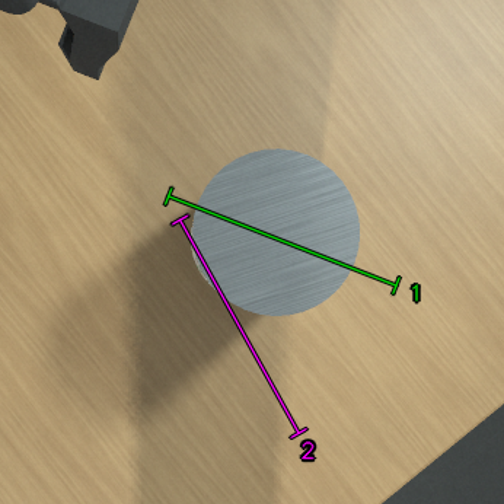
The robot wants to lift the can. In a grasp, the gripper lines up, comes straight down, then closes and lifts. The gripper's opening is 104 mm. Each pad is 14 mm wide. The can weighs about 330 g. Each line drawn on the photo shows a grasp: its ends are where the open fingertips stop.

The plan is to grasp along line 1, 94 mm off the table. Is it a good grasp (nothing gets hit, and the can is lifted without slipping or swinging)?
Yes
